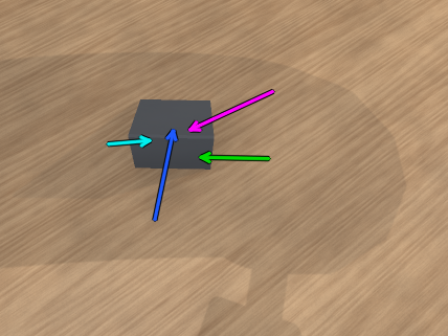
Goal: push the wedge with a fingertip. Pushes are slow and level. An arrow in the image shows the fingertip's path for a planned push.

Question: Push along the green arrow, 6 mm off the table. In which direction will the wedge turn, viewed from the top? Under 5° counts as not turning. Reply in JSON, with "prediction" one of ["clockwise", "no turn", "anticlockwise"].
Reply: {"prediction": "clockwise"}
